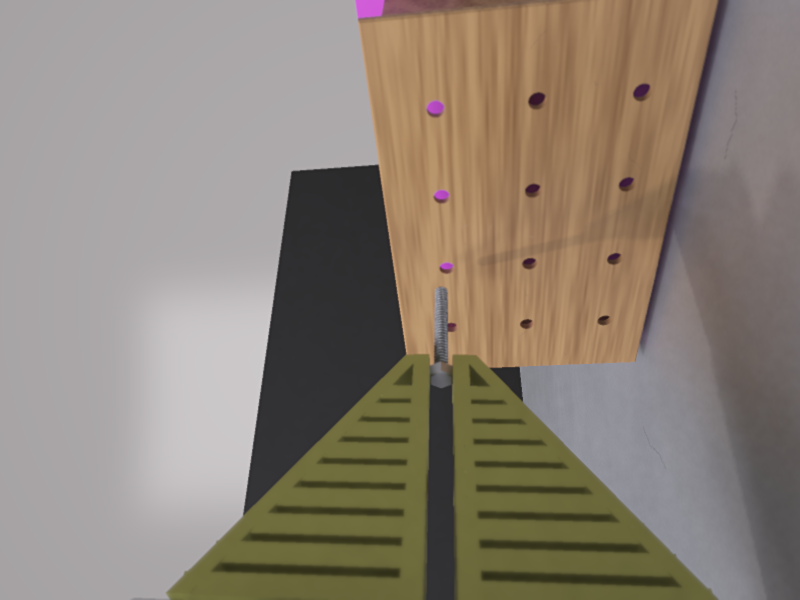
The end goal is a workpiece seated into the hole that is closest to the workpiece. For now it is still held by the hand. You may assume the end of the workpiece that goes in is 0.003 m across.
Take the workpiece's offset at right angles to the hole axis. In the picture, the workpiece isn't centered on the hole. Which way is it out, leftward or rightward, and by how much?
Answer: Leftward, 1.4 mm
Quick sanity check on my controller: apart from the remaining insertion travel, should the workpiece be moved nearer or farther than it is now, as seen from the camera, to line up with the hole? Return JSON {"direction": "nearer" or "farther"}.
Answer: {"direction": "nearer"}
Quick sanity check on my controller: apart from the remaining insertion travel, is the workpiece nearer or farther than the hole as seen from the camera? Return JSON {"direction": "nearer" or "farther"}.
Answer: {"direction": "farther"}
